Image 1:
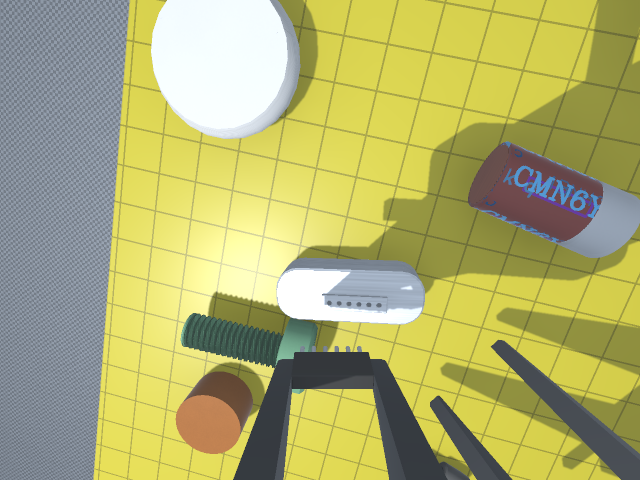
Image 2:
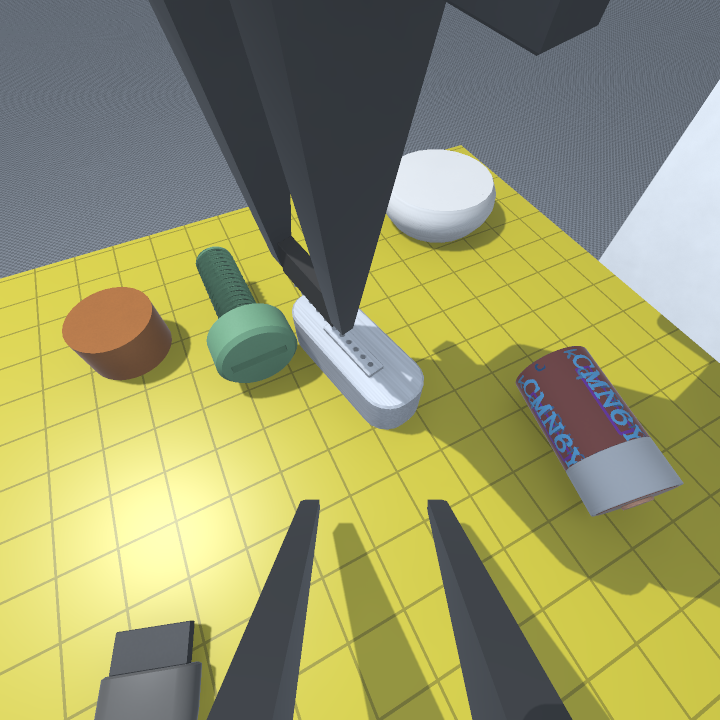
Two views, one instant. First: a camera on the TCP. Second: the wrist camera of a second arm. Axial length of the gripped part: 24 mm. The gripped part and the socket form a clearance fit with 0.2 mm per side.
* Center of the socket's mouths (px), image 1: (353, 304)
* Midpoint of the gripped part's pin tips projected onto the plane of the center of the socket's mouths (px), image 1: (334, 322)
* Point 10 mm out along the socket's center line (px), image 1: (353, 312)
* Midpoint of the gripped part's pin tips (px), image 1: (330, 347)
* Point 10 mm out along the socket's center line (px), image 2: (352, 331)
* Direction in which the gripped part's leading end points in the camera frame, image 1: [0.00, -0.26, 0.97]
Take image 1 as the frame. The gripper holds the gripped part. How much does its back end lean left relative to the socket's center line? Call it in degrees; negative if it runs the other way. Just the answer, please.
-7
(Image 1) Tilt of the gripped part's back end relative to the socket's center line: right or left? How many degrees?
Right, 7 degrees
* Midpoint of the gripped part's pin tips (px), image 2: (315, 306)
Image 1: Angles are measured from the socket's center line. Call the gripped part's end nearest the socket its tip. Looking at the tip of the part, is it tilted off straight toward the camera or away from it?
Toward
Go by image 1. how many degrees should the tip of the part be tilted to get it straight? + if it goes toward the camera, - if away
-2°
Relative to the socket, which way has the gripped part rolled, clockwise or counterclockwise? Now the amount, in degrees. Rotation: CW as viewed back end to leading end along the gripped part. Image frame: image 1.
0 degrees
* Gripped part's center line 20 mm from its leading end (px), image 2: (310, 273)
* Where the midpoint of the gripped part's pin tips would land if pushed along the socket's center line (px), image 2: (320, 343)
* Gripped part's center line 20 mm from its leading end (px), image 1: (332, 376)
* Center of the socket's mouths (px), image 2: (352, 345)
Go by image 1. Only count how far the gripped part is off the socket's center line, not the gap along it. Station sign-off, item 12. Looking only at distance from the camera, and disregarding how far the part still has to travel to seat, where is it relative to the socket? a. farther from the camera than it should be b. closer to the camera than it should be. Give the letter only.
a
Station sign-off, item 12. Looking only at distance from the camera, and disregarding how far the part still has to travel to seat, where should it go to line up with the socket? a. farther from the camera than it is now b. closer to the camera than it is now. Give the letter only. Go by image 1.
b
